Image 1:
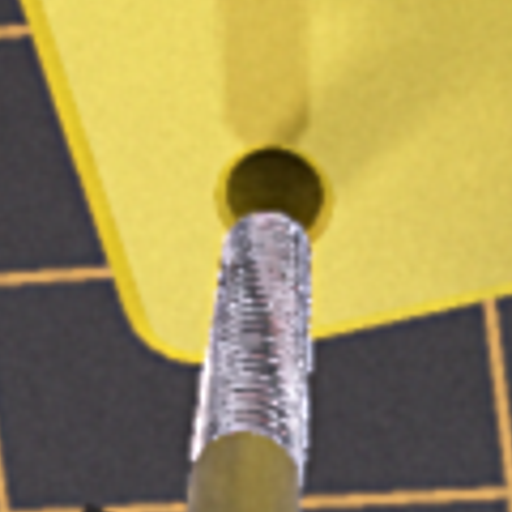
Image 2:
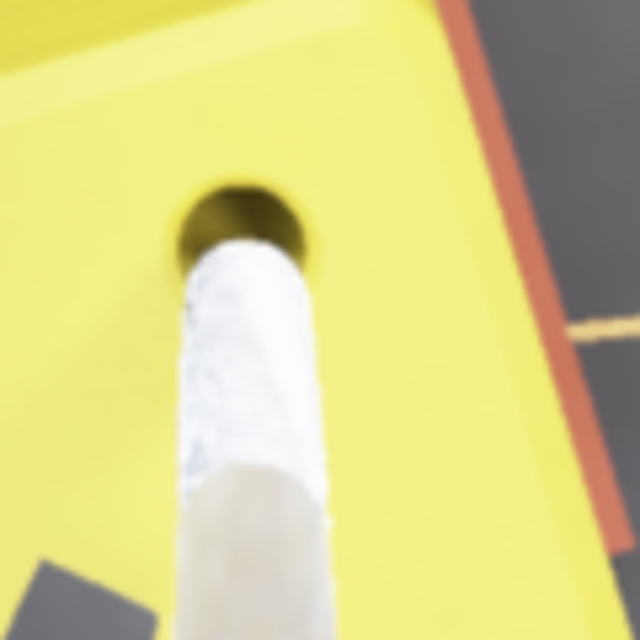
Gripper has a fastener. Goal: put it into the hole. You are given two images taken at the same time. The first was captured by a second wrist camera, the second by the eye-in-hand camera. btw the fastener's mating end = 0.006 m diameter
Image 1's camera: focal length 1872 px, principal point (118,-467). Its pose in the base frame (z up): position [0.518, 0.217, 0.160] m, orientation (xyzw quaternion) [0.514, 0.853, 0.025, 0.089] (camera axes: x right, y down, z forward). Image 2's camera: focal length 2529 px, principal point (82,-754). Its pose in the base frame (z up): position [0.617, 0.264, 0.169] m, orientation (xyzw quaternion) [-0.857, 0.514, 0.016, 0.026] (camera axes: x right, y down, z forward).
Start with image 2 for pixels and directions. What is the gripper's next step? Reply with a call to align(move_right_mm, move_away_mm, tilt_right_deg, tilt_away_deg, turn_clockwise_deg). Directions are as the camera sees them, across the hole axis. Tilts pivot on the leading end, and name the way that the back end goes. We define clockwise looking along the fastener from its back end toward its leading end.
align(-0.1, 0.2, 0, 0, 0)
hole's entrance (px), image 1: (273,198)
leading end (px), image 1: (267,253)
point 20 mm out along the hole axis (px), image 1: (258,366)
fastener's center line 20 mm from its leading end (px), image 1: (249,442)
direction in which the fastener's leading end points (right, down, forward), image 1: [0.13, -0.14, 0.98]
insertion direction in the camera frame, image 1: [0.13, -0.13, 0.98]
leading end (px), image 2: (246,302)
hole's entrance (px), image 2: (242,255)
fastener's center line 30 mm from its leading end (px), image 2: (255,623)
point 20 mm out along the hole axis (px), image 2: (246,428)
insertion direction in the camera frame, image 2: [0.05, 0.03, 1.00]
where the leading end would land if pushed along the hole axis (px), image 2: (244,250)
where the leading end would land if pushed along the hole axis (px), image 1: (272,202)
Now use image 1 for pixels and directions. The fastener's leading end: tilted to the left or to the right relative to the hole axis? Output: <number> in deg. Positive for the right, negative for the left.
0
